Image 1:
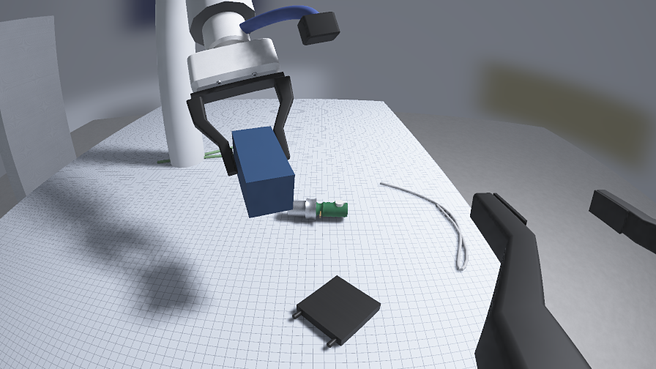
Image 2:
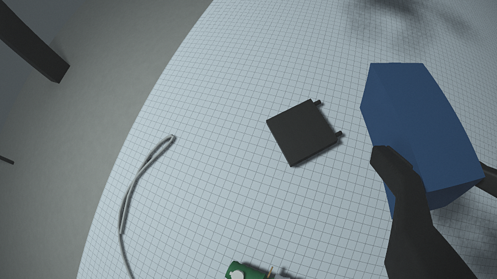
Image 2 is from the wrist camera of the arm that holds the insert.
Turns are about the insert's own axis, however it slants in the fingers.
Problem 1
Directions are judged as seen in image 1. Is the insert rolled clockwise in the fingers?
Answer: yes
